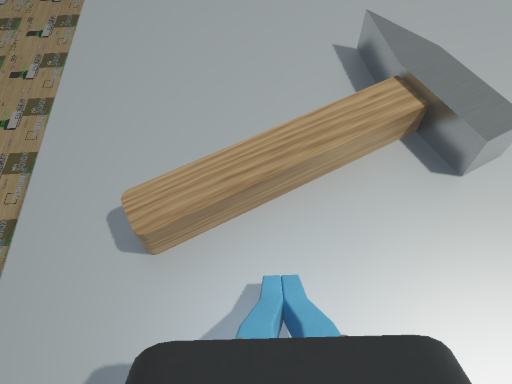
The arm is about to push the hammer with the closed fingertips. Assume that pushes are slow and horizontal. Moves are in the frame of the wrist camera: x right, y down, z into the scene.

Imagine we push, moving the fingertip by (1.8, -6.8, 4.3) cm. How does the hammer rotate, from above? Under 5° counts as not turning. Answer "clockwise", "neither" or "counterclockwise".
clockwise

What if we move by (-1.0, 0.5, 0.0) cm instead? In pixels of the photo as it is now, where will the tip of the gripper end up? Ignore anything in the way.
(260, 296)
